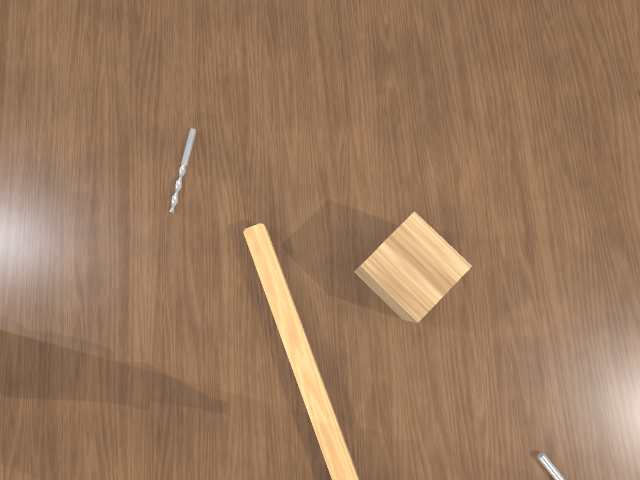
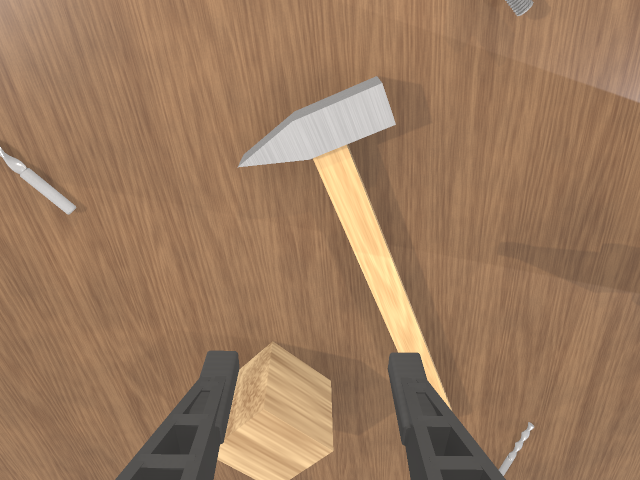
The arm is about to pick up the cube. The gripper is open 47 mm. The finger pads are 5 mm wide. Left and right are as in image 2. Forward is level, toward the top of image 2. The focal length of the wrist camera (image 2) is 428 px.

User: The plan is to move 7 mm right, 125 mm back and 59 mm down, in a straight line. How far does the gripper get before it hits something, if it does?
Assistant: All the way
